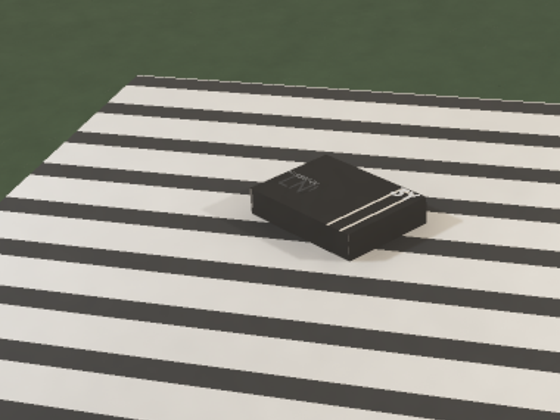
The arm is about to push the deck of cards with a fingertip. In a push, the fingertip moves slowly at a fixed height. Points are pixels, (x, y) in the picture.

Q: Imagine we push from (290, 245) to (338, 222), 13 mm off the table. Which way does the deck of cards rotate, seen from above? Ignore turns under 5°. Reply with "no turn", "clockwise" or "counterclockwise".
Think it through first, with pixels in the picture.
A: In the picture, it goes mostly right.
The center of mass is at (337, 205). Projected to the push's height, it's at (336, 198).
The push's line passes below the center of mass.
Pushing right, below the center of mass, turns it counterclockwise.
Answer: counterclockwise
